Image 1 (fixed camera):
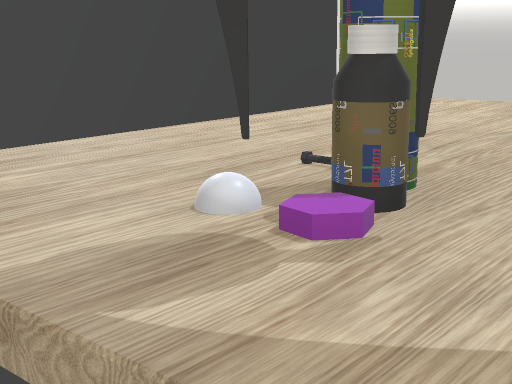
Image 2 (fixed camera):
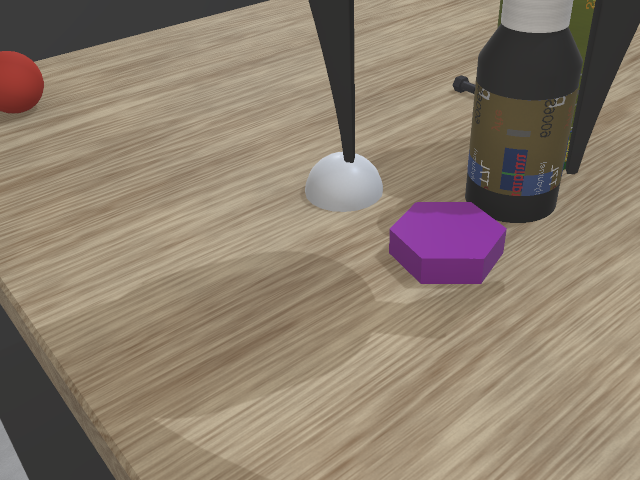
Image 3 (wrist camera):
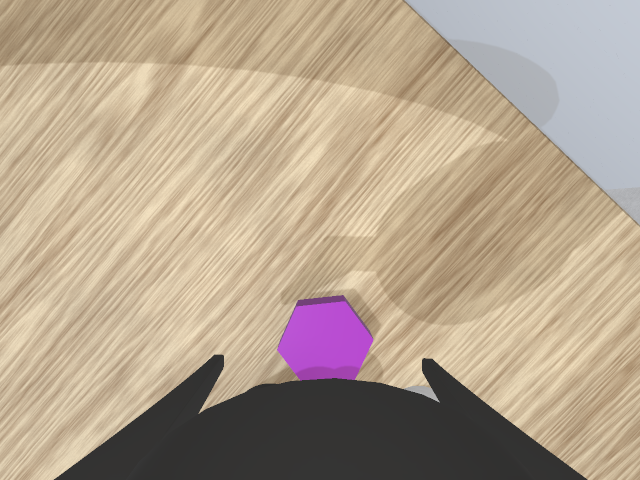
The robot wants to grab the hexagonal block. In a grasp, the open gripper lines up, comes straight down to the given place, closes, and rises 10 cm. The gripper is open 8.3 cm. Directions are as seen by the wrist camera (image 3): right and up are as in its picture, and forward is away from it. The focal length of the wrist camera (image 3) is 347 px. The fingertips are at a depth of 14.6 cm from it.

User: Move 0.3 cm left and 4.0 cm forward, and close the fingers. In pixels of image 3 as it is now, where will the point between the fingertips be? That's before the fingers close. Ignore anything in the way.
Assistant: [316, 335]

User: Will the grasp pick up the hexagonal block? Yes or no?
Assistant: Yes
